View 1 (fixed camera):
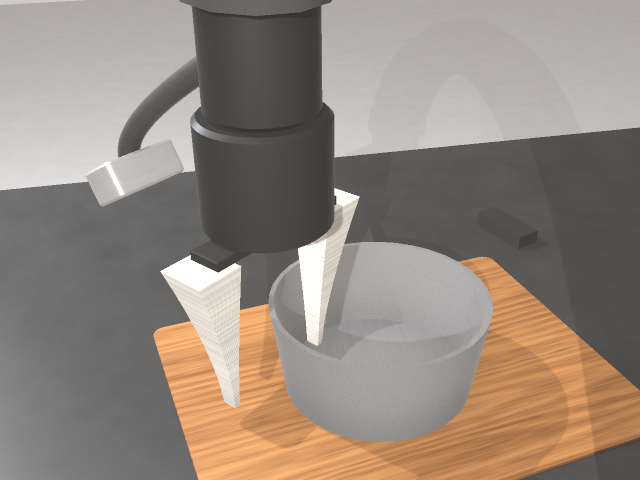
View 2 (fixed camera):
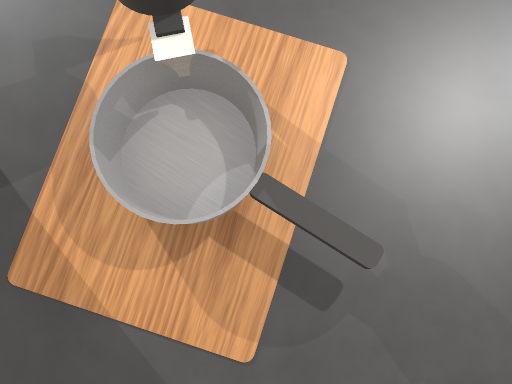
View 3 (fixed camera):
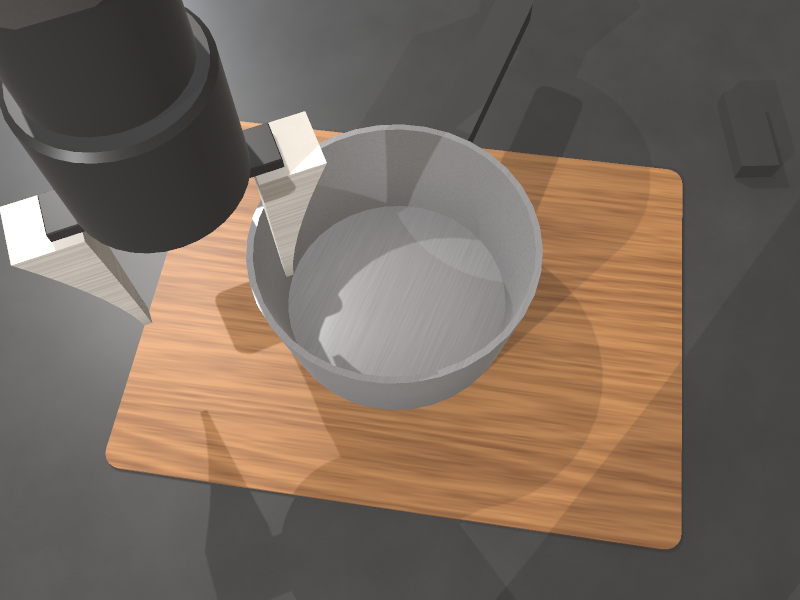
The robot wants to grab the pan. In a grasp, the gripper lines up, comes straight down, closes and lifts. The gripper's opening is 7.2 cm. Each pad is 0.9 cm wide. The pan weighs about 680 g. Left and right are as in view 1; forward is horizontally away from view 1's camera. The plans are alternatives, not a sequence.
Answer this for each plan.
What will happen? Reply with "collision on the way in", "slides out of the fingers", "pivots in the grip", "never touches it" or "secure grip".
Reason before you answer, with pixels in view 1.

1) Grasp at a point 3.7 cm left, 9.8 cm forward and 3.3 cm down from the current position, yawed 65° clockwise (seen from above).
Open fingertips: (190, 315) and (280, 328)
Their height above the table: 2.4 cm
Way in: a finger hits the pan at (279, 276).
Answer: collision on the way in

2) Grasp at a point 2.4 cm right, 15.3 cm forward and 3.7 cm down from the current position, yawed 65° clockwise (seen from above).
Open fingertips: (274, 280) and (359, 292)
Their height above the table: 2.0 cm
Way in: a finger hits the pan at (359, 242).
Answer: collision on the way in
